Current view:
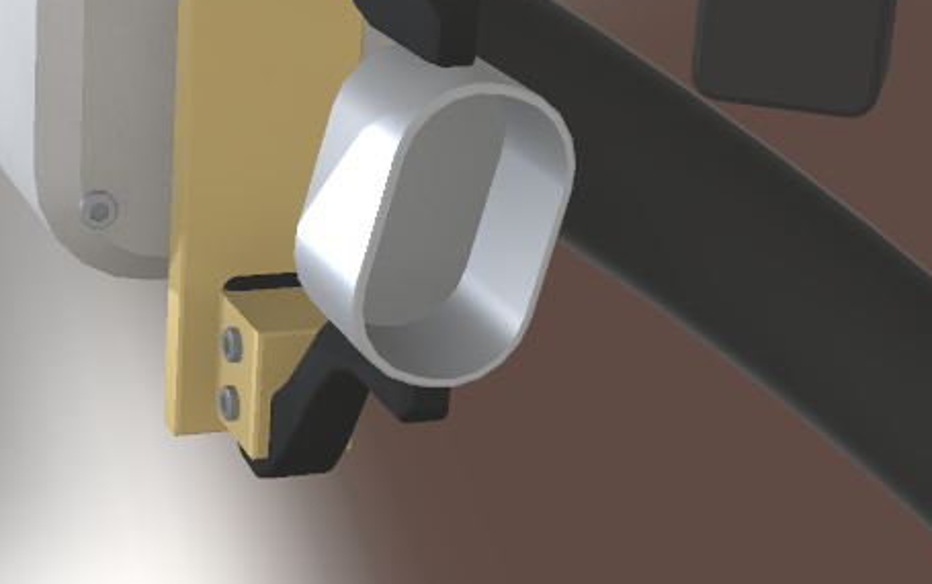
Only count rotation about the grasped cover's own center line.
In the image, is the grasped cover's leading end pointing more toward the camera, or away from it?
Toward
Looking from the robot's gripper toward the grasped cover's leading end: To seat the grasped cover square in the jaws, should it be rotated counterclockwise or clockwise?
Clockwise
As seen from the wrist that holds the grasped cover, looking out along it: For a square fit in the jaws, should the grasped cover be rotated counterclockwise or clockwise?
Clockwise
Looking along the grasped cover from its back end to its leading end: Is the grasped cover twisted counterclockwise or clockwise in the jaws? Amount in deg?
Counterclockwise, 13°
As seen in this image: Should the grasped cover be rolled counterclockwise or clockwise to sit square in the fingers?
Counterclockwise
